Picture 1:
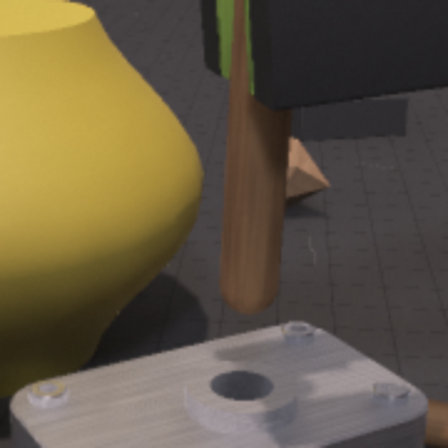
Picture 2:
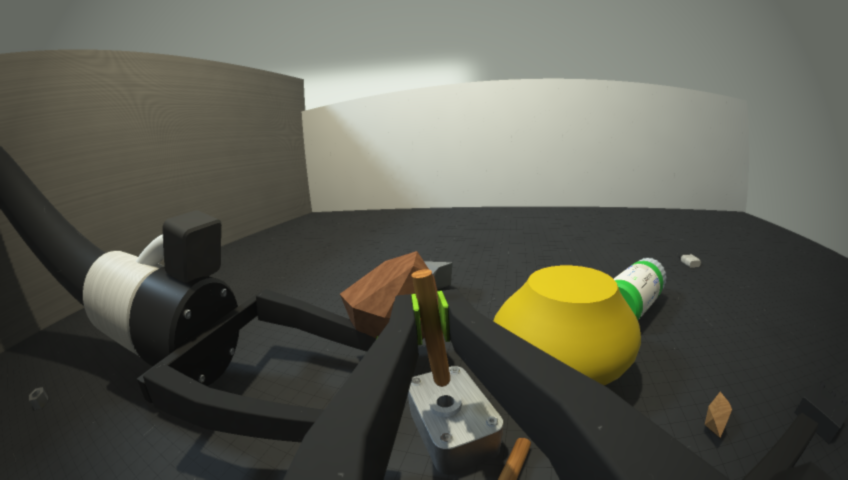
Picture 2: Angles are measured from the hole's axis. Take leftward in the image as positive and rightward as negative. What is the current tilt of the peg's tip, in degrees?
-6°

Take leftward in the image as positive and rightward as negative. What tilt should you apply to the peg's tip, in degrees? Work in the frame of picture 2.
6°

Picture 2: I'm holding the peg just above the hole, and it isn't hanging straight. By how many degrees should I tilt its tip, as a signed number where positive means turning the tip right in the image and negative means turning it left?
-6°
